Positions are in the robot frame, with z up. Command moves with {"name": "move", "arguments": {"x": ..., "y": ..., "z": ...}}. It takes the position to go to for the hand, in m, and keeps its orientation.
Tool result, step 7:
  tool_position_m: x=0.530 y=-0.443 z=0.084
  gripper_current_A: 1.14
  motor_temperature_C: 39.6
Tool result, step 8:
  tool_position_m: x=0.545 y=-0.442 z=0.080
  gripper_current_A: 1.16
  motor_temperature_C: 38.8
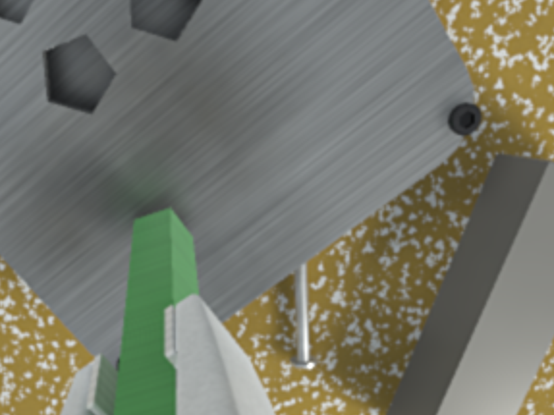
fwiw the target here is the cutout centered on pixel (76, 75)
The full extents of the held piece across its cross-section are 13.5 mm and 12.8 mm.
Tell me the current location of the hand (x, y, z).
x=0.545 y=-0.442 z=0.080
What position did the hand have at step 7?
x=0.530 y=-0.443 z=0.084
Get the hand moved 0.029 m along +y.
{"name": "move", "arguments": {"x": 0.545, "y": -0.413, "z": 0.080}}
